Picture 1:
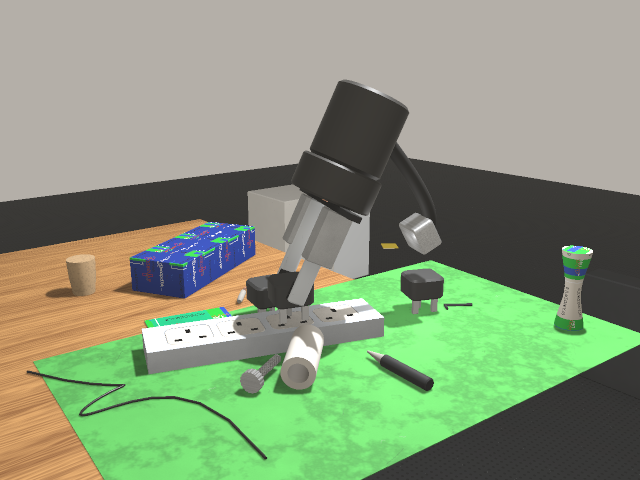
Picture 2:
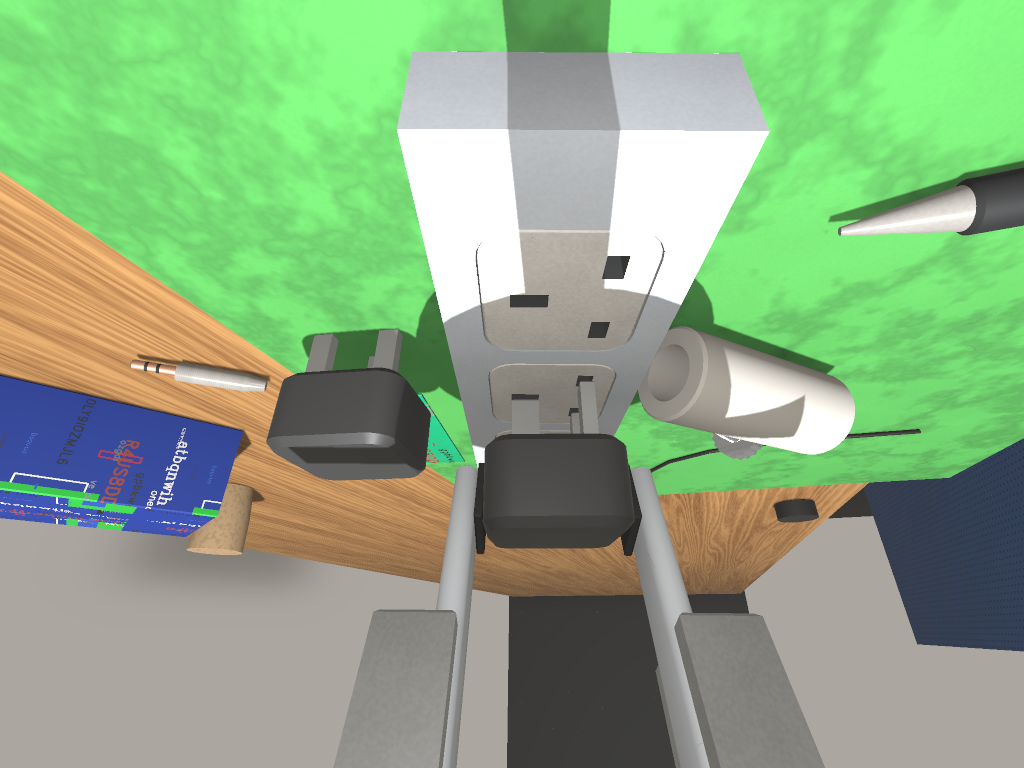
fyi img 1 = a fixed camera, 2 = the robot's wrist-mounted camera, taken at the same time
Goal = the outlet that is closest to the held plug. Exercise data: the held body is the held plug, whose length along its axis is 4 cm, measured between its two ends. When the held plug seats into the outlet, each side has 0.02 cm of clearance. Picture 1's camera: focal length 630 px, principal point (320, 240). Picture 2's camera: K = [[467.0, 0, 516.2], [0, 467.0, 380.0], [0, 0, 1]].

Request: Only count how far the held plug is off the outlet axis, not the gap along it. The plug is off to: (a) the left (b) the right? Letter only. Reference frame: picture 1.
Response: b
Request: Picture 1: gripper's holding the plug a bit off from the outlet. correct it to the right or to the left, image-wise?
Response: to the left
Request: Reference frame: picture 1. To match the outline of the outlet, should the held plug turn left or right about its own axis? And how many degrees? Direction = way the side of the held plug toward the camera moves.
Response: 0 degrees
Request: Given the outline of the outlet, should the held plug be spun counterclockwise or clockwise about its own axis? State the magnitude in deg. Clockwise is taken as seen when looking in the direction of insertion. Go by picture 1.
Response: 0 degrees
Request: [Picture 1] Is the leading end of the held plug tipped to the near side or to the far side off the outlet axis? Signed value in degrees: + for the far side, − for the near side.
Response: 1
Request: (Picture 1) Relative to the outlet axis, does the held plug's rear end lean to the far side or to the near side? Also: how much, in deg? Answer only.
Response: near side, 1 degree
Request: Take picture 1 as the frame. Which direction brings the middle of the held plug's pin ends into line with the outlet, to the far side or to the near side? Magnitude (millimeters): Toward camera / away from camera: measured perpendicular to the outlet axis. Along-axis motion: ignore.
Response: near side, 0.4 mm
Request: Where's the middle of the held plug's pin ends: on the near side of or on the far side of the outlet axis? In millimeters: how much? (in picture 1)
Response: far side, 0.4 mm
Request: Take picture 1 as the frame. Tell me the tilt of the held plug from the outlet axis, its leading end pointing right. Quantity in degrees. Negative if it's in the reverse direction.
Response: 0
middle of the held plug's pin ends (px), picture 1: (291, 317)
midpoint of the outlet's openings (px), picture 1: (289, 319)
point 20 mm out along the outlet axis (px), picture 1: (289, 300)
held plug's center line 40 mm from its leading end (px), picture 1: (290, 278)
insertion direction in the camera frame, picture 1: [0.00, 0.96, 0.28]
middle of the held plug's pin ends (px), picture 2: (549, 401)
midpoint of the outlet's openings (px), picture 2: (549, 397)
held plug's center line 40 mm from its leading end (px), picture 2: (555, 537)
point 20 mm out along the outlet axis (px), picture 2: (551, 459)
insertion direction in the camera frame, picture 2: [0.01, -0.88, 0.47]
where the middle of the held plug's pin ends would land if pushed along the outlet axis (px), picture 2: (549, 395)
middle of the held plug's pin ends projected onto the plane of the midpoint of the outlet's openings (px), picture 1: (291, 319)
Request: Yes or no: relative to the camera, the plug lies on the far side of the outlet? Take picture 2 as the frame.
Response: No
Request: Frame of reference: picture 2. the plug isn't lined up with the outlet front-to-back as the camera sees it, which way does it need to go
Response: back, away from the camera
